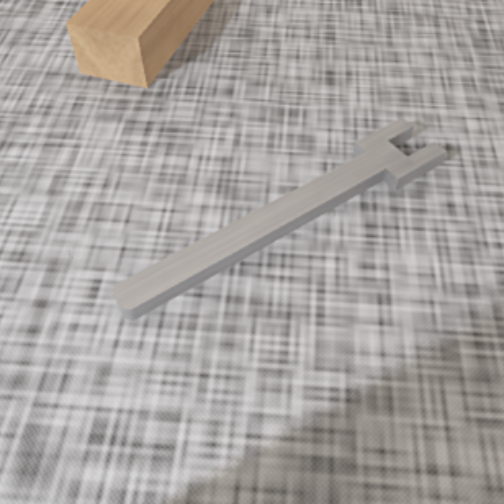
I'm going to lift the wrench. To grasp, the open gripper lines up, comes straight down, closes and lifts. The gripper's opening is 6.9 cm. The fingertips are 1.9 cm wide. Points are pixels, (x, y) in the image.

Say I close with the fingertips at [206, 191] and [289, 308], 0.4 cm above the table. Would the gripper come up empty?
No
